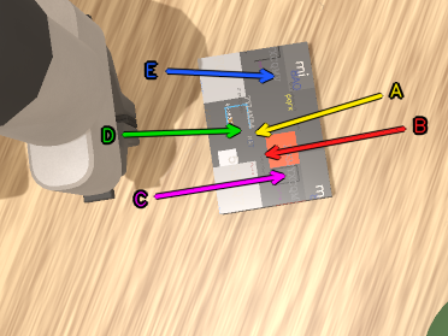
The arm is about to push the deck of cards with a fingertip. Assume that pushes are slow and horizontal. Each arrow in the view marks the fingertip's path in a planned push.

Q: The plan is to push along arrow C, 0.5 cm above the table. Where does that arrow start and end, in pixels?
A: From (156, 196) to (282, 176)

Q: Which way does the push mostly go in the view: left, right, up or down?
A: right

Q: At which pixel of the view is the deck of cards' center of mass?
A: (265, 128)

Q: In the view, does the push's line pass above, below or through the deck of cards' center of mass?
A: Below it

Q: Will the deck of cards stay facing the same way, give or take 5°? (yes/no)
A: no
